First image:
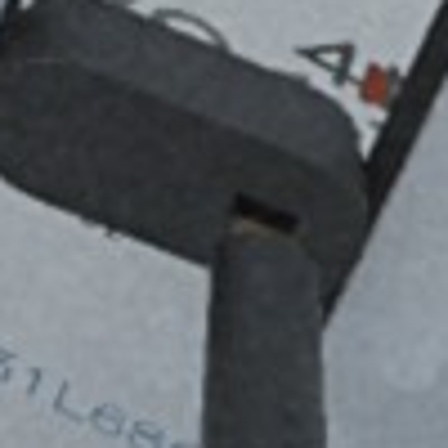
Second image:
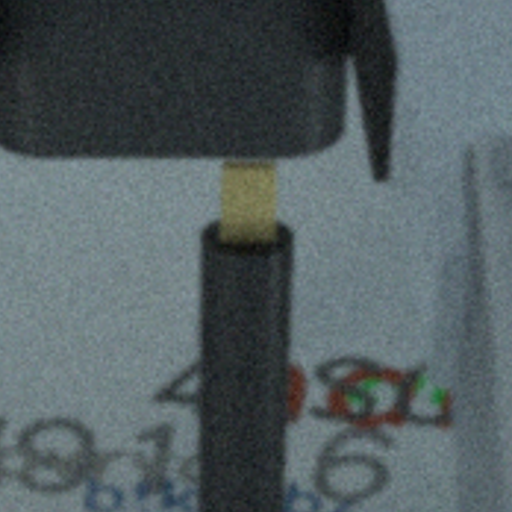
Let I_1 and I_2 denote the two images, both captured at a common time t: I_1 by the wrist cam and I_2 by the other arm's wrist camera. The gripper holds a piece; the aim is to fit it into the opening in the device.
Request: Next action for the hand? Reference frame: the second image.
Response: It's lined up and straight, so slide it straight in.

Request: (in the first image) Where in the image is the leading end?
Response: (265, 236)

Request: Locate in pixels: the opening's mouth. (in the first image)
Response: (263, 215)

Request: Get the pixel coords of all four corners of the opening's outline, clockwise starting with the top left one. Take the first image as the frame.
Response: (237, 192), (299, 218), (289, 238), (228, 213)

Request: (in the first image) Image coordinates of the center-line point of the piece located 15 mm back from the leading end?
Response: (264, 327)

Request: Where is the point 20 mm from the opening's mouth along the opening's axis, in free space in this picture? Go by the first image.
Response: (262, 335)

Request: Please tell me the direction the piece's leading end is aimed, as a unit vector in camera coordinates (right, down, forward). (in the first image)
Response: [-0.02, -0.48, 0.88]

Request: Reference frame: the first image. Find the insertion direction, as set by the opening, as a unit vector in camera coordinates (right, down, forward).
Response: [-0.02, -0.48, 0.88]

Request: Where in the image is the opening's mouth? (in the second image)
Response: (248, 124)

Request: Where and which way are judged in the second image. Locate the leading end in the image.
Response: (249, 164)

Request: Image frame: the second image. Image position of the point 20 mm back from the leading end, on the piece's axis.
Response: (244, 378)

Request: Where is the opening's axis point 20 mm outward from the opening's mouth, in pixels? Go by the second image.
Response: (243, 343)

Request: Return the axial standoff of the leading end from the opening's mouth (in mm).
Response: 3.5

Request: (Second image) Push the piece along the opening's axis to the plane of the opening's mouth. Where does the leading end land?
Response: (250, 124)

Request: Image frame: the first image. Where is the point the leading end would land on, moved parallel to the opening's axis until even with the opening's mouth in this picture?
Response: (265, 217)
